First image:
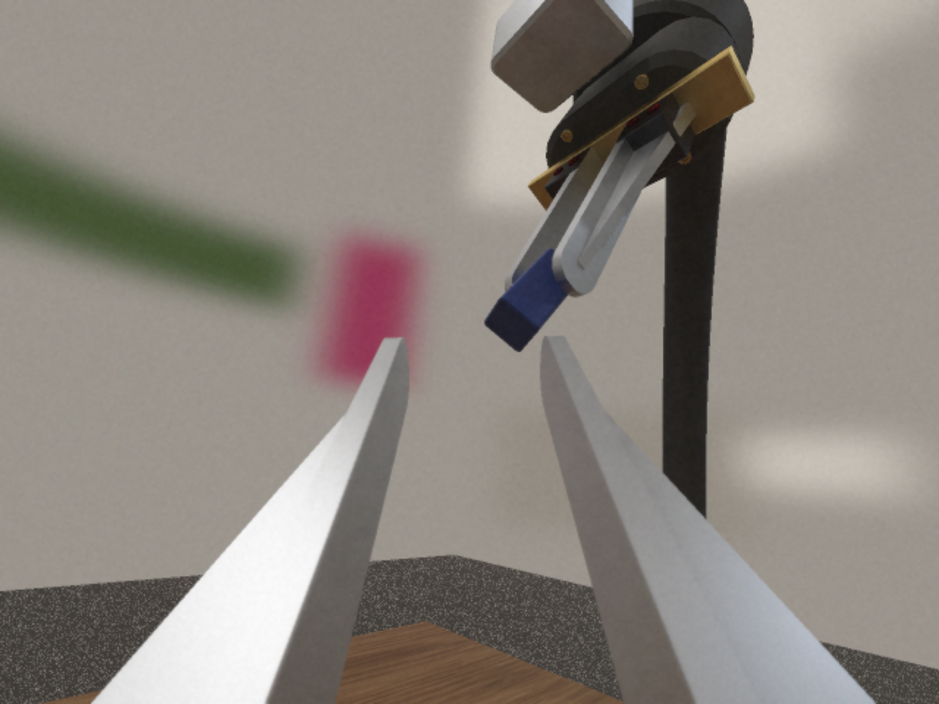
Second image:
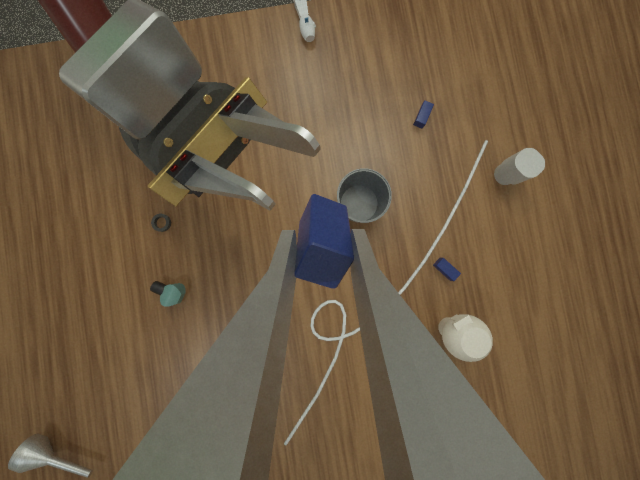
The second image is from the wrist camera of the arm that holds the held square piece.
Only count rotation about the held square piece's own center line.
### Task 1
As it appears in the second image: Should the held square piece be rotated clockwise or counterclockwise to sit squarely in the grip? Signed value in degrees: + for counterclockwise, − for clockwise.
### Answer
24
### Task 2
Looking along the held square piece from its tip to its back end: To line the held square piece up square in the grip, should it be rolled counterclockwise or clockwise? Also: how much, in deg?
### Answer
24 deg clockwise
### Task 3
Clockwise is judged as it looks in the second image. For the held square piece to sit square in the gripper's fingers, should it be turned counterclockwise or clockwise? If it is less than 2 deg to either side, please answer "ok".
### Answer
Counterclockwise
